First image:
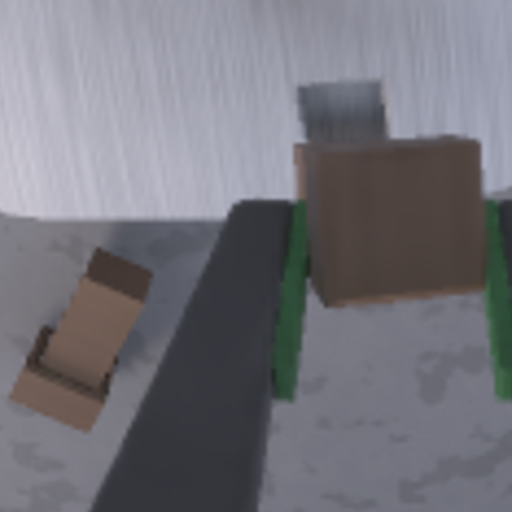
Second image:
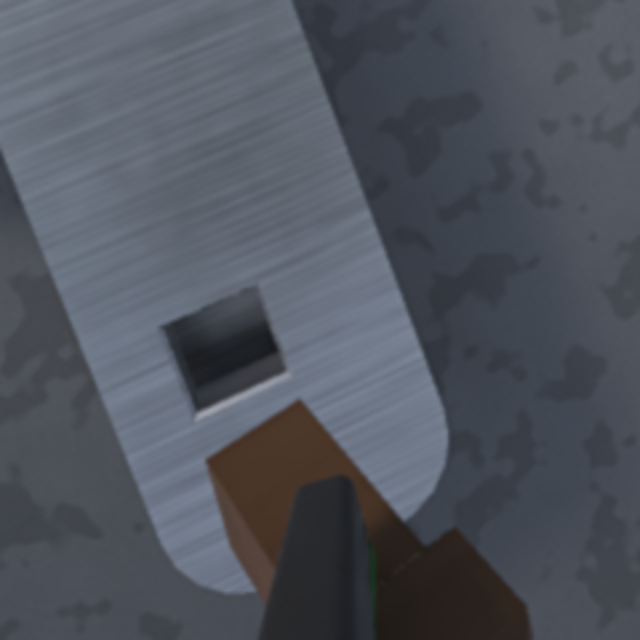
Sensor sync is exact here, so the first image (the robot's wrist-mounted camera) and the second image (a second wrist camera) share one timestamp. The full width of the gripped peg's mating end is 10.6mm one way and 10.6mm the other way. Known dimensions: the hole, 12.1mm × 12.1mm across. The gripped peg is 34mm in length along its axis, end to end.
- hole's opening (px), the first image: (344, 120)
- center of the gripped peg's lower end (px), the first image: (339, 182)
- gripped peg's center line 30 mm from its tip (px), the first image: (397, 220)
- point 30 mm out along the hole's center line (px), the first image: (352, 216)
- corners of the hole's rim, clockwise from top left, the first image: (298, 87), (382, 80), (390, 152), (307, 159)
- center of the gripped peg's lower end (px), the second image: (265, 471)
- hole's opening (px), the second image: (225, 352)
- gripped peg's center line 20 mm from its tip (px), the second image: (371, 620)
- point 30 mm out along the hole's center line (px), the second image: (238, 517)
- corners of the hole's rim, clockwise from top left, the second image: (162, 329), (254, 288), (287, 374), (197, 416)
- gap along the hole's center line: 27.0 mm
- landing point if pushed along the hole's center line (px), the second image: (248, 333)
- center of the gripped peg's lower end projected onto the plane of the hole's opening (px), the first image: (335, 101)
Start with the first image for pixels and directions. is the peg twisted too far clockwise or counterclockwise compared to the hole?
clockwise
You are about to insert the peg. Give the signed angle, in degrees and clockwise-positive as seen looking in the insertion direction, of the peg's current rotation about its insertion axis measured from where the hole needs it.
+5°
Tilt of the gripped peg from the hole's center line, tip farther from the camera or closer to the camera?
farther
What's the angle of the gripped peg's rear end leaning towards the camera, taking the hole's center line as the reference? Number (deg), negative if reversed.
+19
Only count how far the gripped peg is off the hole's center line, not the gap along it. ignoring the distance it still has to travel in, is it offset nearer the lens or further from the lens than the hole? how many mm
nearer the lens, 3.3 mm
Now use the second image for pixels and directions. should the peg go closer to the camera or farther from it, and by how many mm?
farther from the camera, 1.9 mm
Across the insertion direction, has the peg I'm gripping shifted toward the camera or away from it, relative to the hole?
It has shifted toward the camera.
